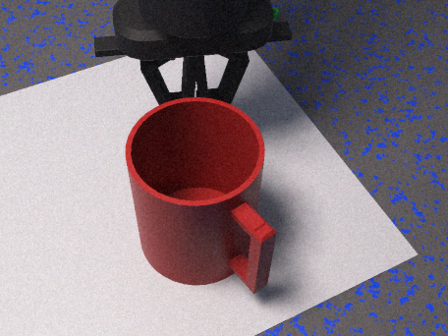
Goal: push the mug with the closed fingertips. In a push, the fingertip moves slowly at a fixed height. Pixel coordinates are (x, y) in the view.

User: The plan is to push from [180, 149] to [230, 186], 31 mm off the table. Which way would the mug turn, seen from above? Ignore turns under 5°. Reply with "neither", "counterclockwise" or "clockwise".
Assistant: clockwise
